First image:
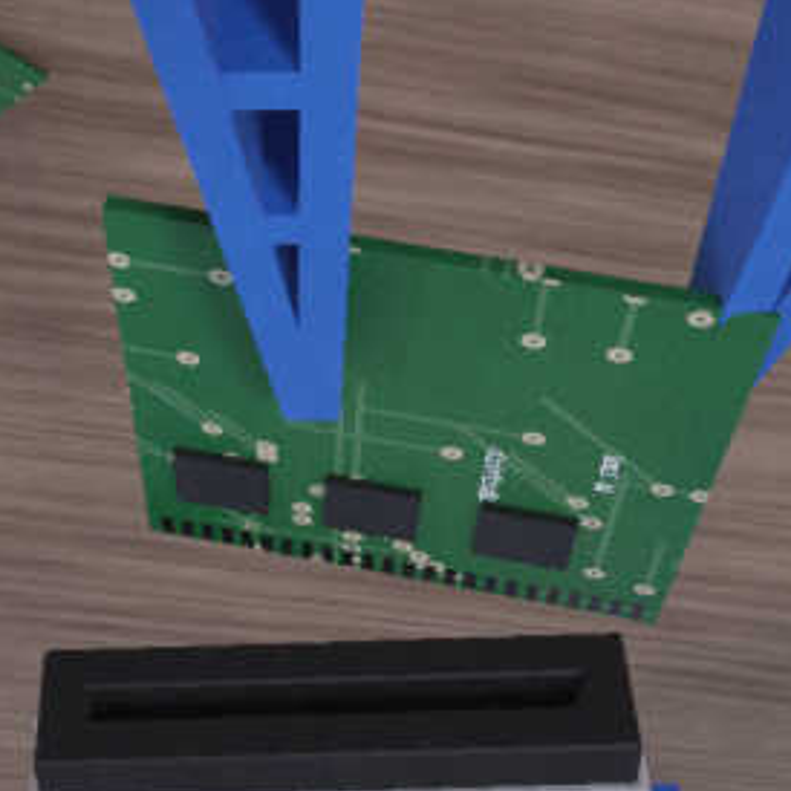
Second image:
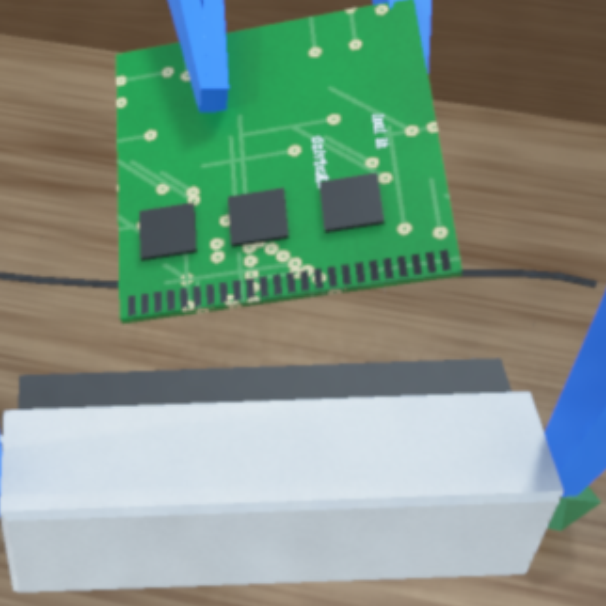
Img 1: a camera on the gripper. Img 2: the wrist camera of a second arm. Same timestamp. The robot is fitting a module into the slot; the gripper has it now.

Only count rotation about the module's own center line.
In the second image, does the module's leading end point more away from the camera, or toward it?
Toward
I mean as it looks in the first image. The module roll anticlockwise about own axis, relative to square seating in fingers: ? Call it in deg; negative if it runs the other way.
-13
